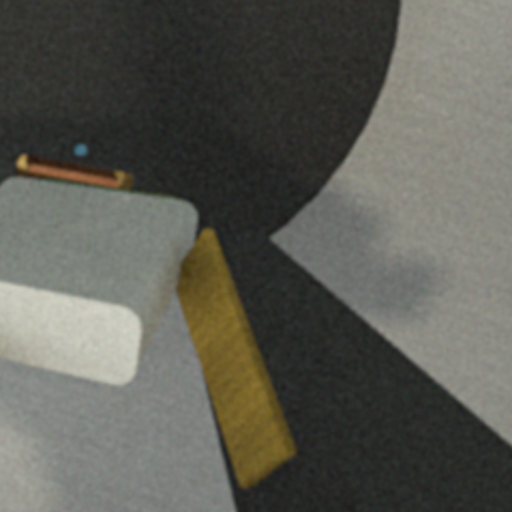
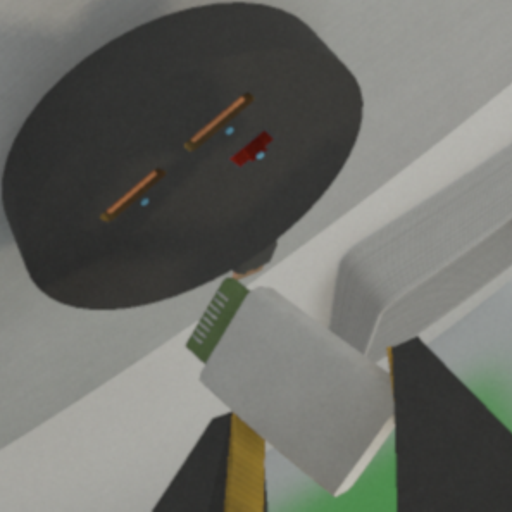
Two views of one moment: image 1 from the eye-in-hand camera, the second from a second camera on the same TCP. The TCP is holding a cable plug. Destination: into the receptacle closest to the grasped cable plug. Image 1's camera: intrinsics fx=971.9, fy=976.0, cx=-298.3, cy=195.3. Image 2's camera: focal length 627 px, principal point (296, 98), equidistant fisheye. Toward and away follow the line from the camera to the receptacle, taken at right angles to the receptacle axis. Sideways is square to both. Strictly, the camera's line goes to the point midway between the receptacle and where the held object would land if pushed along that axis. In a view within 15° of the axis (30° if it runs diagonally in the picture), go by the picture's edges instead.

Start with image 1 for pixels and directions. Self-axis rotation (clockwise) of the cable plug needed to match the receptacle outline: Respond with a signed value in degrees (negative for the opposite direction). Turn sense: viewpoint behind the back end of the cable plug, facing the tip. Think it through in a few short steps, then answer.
Across its tip, its midline runs from (39, 191) to (179, 211)
Matched to the receptacle, that would run from (40, 182) to (177, 221)
So it's rolled about 8° anticlockwise
=> 8

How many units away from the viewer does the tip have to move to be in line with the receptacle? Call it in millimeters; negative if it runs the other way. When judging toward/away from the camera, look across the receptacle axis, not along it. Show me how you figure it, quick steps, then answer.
Image 1: tip at (106, 201), receptacle at (73, 177)
Image 2: tip at (209, 312), receptacle at (132, 195)
Let g be the gap along the axis, d the offset away from image 1's camera, and s the offset to the right in image 1
s ≈ 3.4 mm
In image 1 it looks 5.2 mm out along the axis: 0.28 g + 0.96 d - 0.03 s = 5.2
In image 2 it looks 32.6 mm out along the axis: 0.84 g - 0.3 d + 0.45 s = 32.6
Solving: g = 35.3 mm, d = -4.8 mm
=> 4.8

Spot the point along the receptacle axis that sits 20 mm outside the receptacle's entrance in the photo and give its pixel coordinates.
(85, 207)

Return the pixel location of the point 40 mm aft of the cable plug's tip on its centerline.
(34, 292)

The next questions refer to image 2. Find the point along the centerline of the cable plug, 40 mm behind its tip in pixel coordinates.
(339, 418)

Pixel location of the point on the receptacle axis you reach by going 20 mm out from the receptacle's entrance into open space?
(167, 257)

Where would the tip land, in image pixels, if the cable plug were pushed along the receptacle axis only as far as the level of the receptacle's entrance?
(145, 201)

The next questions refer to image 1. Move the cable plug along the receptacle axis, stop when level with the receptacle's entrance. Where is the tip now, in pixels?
(81, 147)
